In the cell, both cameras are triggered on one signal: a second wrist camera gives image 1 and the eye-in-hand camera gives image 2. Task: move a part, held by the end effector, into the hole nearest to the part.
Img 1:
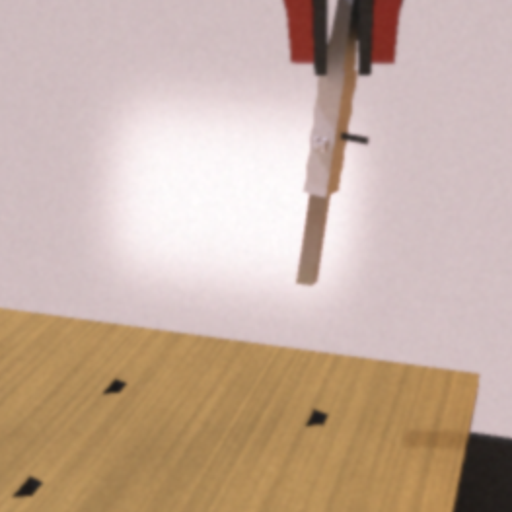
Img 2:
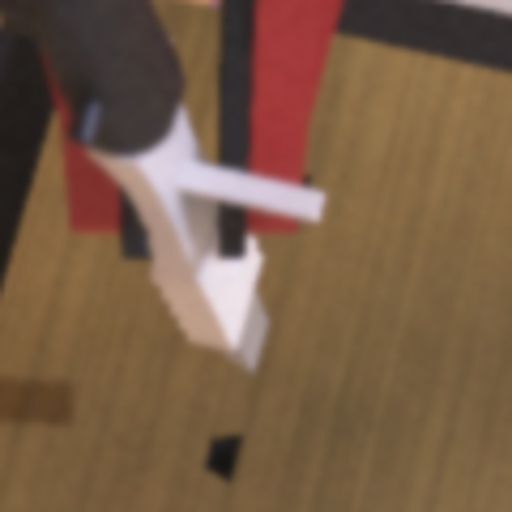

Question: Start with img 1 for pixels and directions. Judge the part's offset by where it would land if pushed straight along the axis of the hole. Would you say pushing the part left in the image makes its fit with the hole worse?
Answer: Yes
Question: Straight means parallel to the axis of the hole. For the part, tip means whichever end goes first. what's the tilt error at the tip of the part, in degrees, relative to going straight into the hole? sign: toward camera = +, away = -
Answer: +10°
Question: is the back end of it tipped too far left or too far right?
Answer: right
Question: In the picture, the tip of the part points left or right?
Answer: left
